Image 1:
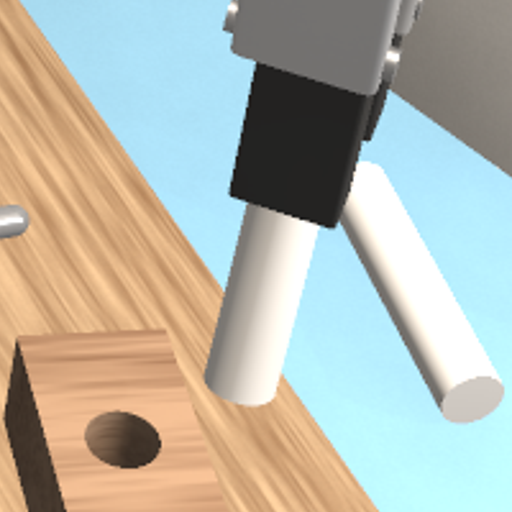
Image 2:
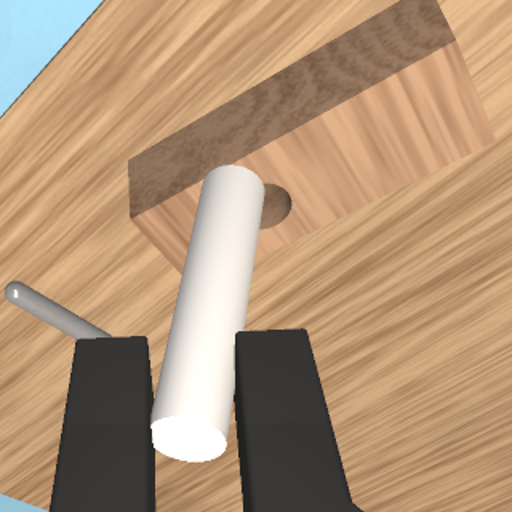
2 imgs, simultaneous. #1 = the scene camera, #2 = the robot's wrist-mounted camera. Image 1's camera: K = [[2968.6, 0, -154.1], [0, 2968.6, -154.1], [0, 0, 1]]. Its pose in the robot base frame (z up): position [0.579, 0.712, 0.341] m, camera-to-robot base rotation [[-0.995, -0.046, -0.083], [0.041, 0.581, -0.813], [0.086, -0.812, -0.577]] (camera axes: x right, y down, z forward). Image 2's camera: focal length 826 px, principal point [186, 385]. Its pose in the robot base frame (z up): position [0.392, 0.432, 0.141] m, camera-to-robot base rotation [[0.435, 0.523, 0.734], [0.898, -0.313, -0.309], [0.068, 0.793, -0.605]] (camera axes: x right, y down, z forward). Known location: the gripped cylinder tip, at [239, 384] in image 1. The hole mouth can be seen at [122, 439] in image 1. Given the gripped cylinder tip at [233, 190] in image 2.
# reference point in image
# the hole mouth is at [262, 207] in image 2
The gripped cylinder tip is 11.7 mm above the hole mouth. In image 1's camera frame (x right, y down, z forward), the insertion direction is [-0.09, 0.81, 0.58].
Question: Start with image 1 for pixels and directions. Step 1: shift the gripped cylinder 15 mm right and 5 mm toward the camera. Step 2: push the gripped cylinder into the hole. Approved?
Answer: No. That move goes the wrong way. Swing the gripped cylinder's back end 13 deg toward the camera, pivoting on its tip. Shift the gripped cylinder 15 mm left and 5 mm toward the camera. Then push it straight in.
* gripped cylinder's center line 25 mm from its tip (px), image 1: [276, 238]
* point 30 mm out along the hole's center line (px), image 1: [152, 293]
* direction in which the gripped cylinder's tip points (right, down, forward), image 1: [-0.16, 0.91, 0.39]
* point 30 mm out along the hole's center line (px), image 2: [283, 323]
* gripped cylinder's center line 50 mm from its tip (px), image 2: [187, 434]
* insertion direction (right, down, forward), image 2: [-0.07, -0.79, 0.61]
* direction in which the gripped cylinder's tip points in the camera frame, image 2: [0.16, -0.79, 0.59]
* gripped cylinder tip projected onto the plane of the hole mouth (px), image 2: [226, 148]
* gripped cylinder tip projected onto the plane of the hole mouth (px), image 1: [226, 439]
